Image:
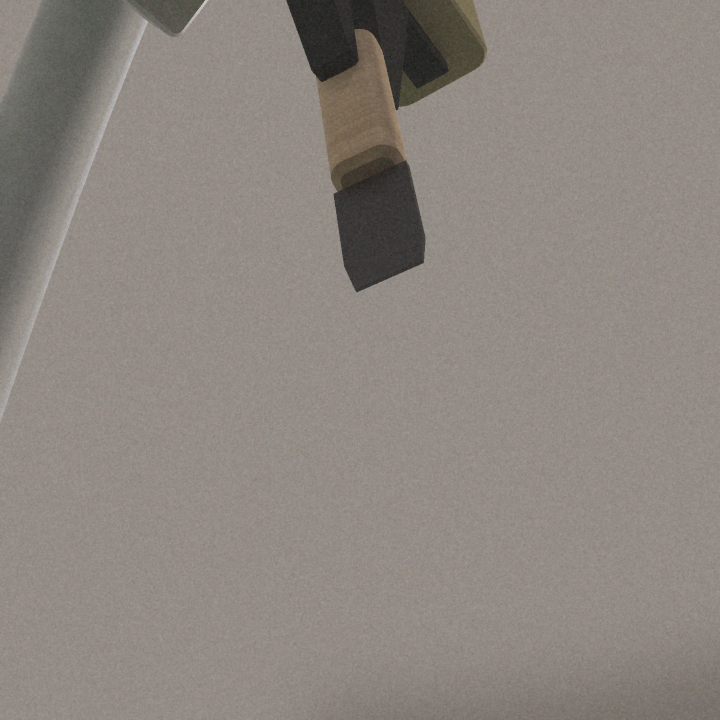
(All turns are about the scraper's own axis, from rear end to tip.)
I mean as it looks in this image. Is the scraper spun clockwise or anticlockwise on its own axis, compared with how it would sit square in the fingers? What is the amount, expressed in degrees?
clockwise, 6°
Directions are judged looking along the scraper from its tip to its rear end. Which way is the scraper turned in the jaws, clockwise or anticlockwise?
clockwise
